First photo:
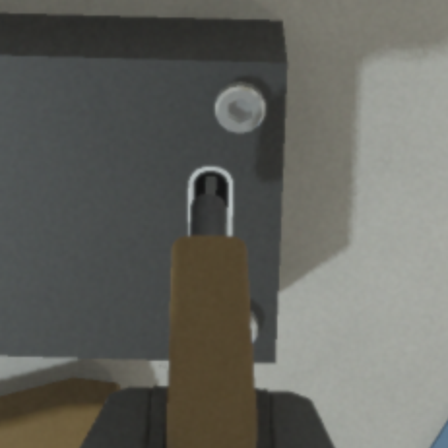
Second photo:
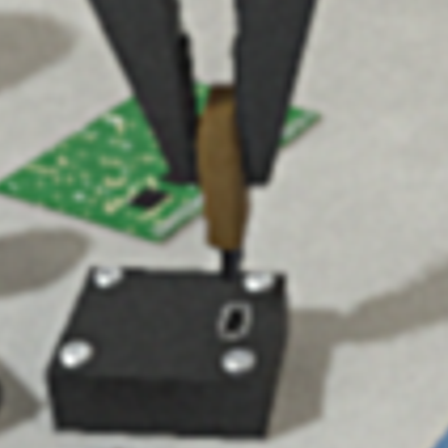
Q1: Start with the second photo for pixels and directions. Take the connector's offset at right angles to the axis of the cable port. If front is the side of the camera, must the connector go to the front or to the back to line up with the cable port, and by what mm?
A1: To the front, 3 mm.
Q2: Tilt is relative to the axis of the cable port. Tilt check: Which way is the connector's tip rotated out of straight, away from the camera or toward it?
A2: The tip is rotated 8° away from the camera.
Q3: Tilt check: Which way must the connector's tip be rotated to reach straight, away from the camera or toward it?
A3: The tip must be rotated 8° toward the camera.
